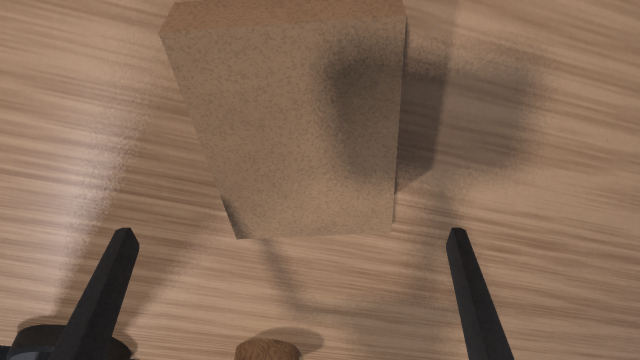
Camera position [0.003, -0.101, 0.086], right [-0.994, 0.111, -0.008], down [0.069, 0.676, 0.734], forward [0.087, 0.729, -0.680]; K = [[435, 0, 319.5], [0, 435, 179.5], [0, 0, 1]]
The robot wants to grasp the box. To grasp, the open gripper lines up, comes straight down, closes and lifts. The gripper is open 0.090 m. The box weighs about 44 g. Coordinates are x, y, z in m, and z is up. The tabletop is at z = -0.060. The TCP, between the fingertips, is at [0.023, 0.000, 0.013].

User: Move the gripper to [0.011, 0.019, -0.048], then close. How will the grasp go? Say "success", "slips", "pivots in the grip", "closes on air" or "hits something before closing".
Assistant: hits something before closing

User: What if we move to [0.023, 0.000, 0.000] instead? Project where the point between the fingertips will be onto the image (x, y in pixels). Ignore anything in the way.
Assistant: [293, 203]

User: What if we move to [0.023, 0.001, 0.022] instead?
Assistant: [289, 265]
